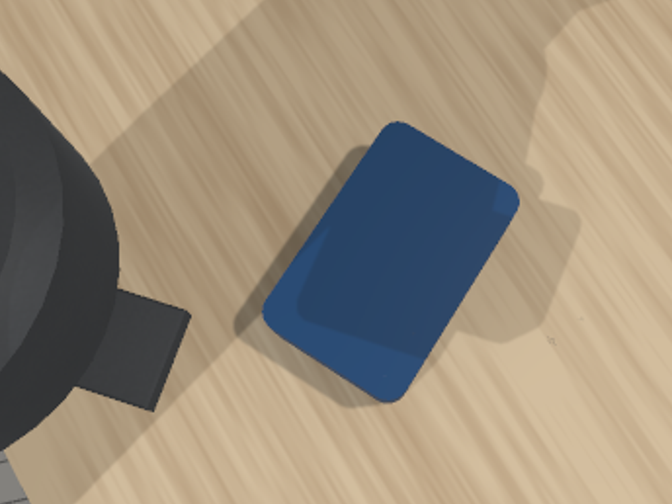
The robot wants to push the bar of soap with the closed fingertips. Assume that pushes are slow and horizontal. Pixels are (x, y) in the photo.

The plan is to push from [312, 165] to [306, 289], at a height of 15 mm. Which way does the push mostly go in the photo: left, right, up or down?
down

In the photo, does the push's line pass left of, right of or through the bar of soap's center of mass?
Left of it

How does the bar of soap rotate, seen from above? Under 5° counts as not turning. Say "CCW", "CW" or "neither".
CCW
